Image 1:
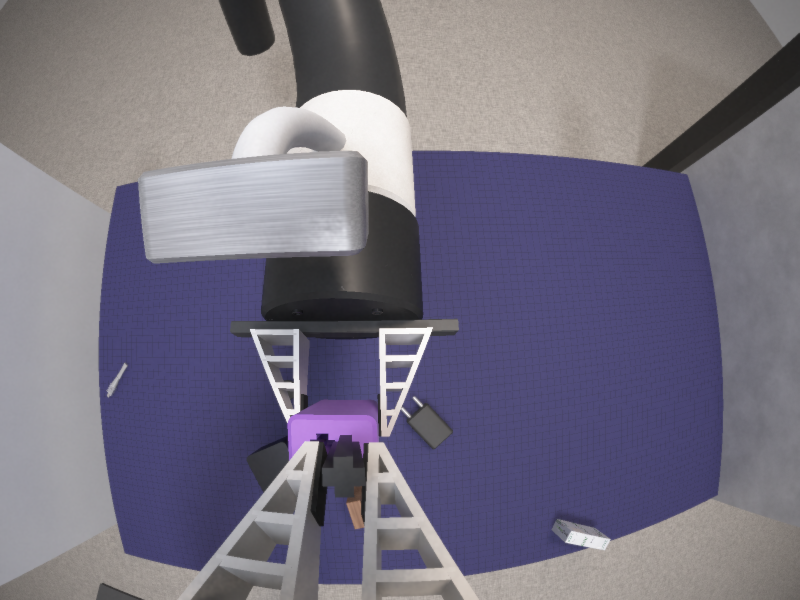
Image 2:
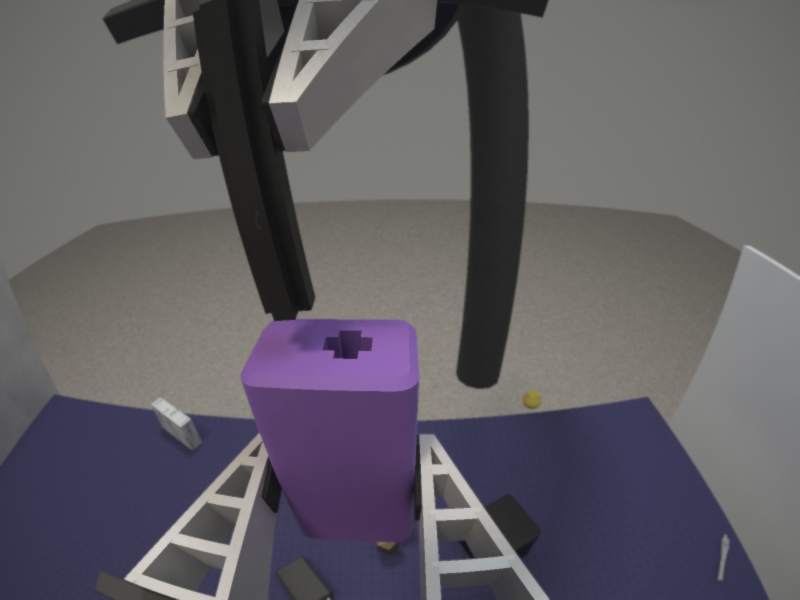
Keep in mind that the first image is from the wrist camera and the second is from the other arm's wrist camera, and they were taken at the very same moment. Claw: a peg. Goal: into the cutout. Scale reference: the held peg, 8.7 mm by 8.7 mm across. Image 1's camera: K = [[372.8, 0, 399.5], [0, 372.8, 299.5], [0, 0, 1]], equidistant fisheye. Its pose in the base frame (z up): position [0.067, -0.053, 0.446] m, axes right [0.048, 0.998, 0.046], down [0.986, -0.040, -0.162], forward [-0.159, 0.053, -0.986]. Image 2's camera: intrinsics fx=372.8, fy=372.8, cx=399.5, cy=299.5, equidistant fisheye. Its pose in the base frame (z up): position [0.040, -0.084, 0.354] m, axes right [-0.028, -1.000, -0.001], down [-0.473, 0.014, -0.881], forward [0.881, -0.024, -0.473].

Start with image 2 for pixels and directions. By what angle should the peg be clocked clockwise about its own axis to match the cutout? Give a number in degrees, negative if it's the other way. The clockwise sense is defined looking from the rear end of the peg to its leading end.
0
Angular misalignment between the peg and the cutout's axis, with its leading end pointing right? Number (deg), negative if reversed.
6
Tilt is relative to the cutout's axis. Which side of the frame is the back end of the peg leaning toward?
Left
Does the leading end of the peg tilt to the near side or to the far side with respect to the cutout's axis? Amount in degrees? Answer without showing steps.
4 degrees to the far side
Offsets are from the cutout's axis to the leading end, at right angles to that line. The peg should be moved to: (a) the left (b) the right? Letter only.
b
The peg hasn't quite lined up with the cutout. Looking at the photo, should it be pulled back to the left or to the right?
It should be pulled back to the right.
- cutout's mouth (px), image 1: (322, 445)
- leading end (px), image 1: (346, 447)
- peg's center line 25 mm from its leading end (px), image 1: (345, 458)
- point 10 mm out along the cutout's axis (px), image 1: (318, 451)
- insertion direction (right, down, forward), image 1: [-0.04, 0.18, 0.98]
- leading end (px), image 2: (290, 305)
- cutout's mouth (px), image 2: (347, 343)
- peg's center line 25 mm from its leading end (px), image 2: (254, 168)
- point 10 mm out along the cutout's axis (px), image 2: (343, 297)
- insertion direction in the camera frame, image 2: [0.00, 0.87, 0.49]
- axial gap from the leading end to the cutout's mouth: 9.2 mm
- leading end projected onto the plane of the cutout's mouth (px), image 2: (297, 347)
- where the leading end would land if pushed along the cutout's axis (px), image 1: (348, 441)
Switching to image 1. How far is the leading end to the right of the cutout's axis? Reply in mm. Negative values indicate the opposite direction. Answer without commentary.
9.5
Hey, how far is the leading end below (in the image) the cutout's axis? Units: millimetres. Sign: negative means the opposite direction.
-1.8
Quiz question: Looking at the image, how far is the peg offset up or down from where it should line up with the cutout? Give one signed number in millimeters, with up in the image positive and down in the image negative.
+1.8 mm
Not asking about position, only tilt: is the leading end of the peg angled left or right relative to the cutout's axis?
left
